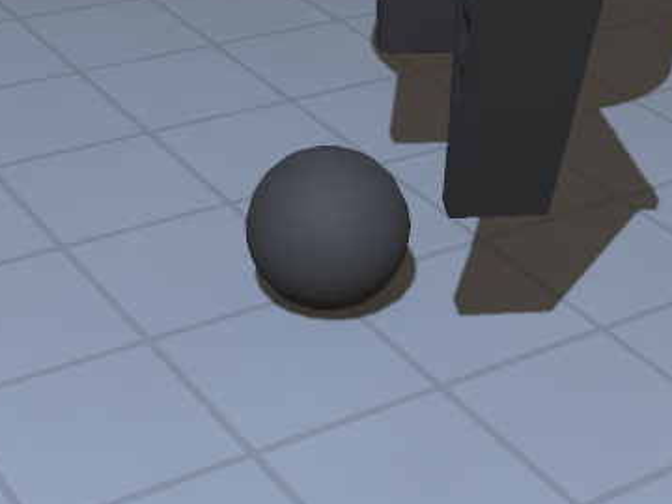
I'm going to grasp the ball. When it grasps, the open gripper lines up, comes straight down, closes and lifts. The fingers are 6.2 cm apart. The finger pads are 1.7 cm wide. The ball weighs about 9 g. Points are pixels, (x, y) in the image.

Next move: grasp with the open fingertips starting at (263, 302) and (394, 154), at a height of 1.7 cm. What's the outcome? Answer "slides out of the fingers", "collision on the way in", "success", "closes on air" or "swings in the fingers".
success
